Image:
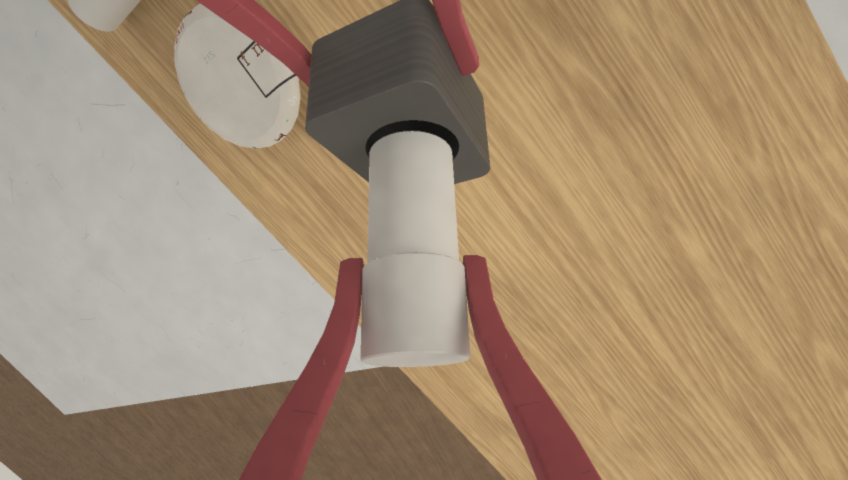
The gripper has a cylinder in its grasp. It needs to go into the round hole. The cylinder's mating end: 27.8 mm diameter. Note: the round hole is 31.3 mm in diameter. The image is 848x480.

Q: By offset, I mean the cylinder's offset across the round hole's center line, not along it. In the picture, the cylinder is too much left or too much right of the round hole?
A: Too much left

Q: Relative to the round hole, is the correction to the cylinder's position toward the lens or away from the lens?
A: Toward the lens

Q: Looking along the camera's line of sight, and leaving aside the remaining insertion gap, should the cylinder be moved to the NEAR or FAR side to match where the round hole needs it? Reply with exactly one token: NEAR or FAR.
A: NEAR

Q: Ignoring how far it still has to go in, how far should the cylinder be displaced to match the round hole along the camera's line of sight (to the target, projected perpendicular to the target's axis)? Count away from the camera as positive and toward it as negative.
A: -2.0 mm
